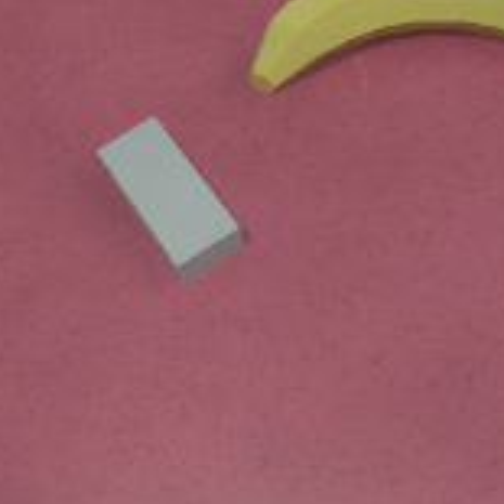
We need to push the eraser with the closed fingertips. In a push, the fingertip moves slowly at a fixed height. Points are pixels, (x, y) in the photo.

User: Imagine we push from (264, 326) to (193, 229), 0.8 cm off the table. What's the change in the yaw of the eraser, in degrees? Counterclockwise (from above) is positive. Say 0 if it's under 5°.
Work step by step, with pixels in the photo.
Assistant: In the photo, it goes mostly up.
The center of mass is at (168, 197).
The push's line passes through the center of mass.
Pushing up, through the center of mass, slides it with almost no turn.
Answer: 0
